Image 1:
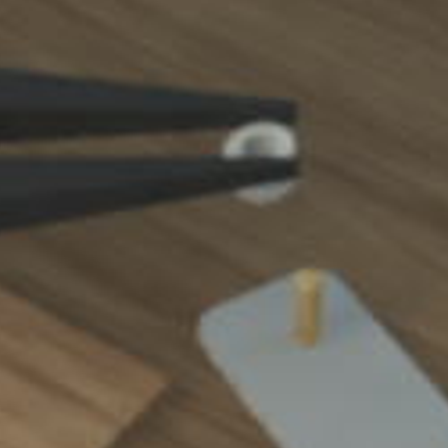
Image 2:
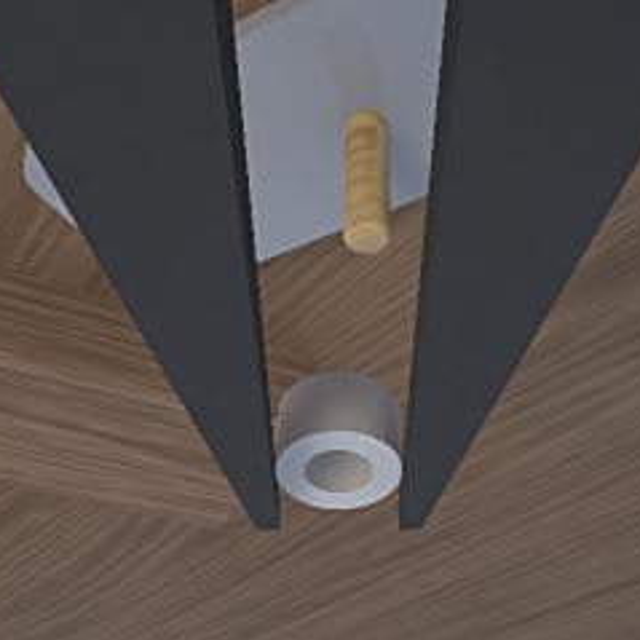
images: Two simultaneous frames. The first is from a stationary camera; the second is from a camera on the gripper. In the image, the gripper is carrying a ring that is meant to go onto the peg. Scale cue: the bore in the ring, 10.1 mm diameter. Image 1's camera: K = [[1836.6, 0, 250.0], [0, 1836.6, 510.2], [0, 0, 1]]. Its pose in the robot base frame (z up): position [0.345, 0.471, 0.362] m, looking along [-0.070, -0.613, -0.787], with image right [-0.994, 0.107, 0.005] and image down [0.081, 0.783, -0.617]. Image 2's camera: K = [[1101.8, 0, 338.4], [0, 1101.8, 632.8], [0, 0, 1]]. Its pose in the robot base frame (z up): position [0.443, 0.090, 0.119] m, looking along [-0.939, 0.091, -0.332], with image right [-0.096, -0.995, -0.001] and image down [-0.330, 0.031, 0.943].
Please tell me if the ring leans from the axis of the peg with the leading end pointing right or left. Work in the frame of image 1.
right

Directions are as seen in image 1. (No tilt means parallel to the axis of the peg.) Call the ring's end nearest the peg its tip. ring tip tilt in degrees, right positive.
10

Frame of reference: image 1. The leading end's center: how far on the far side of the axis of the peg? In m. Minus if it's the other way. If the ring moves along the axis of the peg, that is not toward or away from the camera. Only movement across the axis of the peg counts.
-0.0054

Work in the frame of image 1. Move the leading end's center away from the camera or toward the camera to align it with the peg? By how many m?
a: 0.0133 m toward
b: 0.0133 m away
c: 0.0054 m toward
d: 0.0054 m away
d
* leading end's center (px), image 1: (265, 178)
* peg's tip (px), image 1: (308, 277)
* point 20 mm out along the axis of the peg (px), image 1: (311, 225)
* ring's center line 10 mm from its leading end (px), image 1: (259, 150)
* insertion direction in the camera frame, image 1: [-0.01, 0.62, 0.79]
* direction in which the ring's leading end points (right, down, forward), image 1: [0.16, 0.61, 0.78]
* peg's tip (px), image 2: (367, 240)
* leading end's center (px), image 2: (339, 412)
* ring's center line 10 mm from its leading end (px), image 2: (338, 466)
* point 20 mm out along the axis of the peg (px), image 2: (368, 339)
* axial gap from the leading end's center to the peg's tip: 0.0415 m
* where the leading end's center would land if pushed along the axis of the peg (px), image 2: (339, 187)
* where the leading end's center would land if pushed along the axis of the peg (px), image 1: (263, 290)

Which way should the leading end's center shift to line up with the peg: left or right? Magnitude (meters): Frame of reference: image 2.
right, 0.0047 m

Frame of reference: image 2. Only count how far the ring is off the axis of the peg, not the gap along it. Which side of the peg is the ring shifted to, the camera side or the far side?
The camera side, 13.0 mm.
